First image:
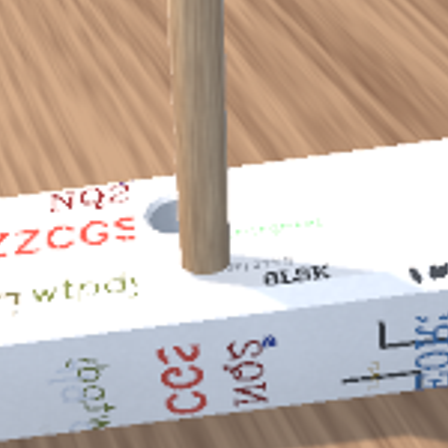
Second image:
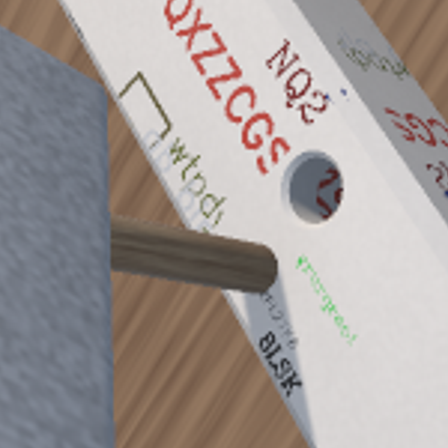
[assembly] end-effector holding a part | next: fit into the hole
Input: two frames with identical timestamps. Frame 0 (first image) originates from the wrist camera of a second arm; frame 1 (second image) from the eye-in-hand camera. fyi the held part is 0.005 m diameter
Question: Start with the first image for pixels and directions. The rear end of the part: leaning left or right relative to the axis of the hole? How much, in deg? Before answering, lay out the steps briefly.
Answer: Leading end at [205, 261]
20 mm back along its center line: [198, 78]
If it were straight, that would be at [182, 92]
The difference has a component of 17.5 px right
At about 10.85 px/mm, that's 17.5 / 10.85 = 1.6 mm
Its rear end leans asin(1.6 / 20) = 5° that way, so its leading end points left
Answer: 5° right

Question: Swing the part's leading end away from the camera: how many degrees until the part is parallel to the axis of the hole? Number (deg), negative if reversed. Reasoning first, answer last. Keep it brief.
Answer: If it were straight, the part would be seen about 52° from end-on
It's seen about 59° from end-on
Its rear end leans 59 - 52 = 7° farther from the camera, so its leading end points closer to the camera
Answer: 7

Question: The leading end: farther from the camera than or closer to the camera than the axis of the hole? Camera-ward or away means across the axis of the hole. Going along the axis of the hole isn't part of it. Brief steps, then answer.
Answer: The first image: leading end at [205, 261], hole at [179, 212]
The second image: leading end at [255, 268], hole at [311, 189]
Let g be the gap along the axis, d the offset away from the first image's camera, and s the offset to the right in the first image
s ≈ 2.0 mm
In the first image it looks -5.3 mm out along the axis: 0.81 g + 0.59 d - 0.01 s = -5.3
In the second image it looks 4.1 mm out along the axis: 0.63 g - 0.51 d - 0.59 s = 4.1
Solving: g = 0.5 mm, d = -9.7 mm
Answer: Closer
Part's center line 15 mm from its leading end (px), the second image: [168, 252]
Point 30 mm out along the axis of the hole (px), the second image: [92, 150]
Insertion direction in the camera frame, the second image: [0.79, 0.19, 0.58]
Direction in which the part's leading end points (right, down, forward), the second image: [0.70, 0.21, 0.68]
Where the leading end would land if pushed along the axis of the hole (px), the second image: [259, 269]
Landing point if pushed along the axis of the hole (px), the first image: [205, 265]

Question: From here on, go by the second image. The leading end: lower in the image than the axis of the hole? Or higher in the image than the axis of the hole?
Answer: Lower
